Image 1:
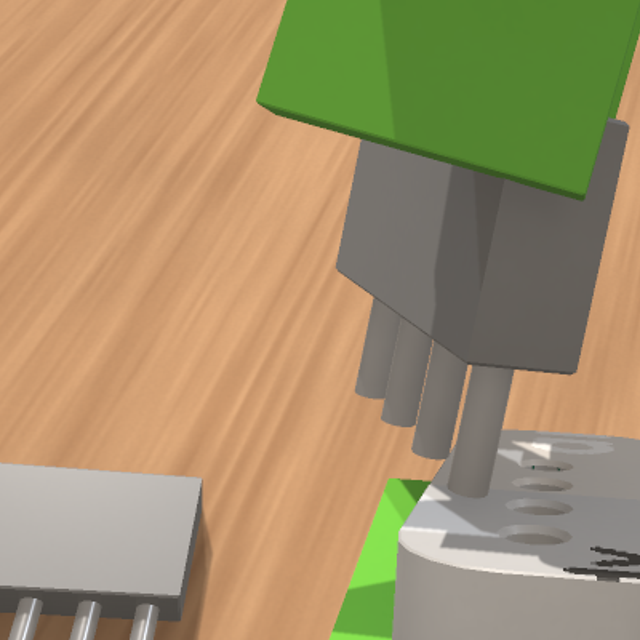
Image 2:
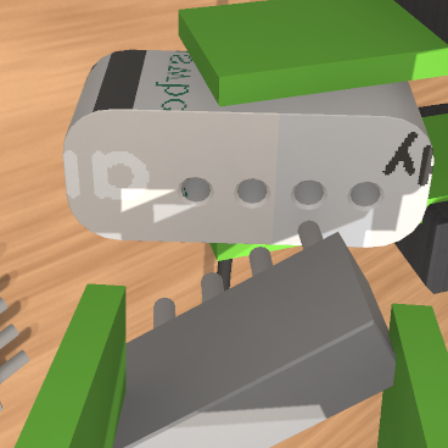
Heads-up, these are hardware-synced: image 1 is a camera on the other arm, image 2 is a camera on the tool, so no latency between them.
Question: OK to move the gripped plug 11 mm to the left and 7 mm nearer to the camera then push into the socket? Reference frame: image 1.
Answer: No. That move goes the wrong way. Tilt the gripped plug's rear end 8° to the left and 6° further from the camera, pivoting on its leading end. Turn it 30° clockwise, as seen from its rear end. Move the gripped plug 11 mm to the right and 7 mm nearer to the camera. Then slide it straight in.
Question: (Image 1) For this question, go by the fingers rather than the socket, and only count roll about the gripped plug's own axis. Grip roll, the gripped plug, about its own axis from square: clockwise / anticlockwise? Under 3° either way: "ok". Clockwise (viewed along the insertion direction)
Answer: Anticlockwise
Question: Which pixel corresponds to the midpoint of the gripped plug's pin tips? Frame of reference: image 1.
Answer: (413,436)
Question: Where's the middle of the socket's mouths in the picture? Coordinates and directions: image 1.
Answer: (540,494)
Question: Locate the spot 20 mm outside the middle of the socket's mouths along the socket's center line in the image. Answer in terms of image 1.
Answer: (554,244)
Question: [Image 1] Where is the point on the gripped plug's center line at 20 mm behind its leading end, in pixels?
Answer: (460,210)
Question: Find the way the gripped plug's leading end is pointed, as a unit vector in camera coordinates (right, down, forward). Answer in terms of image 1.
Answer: [-0.21, 0.98, 0.06]
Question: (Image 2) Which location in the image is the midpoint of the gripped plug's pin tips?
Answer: (235,268)
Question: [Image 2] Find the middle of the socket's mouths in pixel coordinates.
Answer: (280,194)
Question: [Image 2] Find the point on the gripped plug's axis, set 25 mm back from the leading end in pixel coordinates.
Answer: (254,388)
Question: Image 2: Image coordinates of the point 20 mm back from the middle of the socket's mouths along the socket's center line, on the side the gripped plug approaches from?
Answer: (286,295)
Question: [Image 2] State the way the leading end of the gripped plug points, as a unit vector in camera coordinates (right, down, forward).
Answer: [-0.07, -0.34, 0.94]
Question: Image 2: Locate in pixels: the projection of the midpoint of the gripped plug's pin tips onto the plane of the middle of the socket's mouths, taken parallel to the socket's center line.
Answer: (235,255)
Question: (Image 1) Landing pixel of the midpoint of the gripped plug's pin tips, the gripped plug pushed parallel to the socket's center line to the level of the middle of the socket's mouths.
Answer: (411,469)
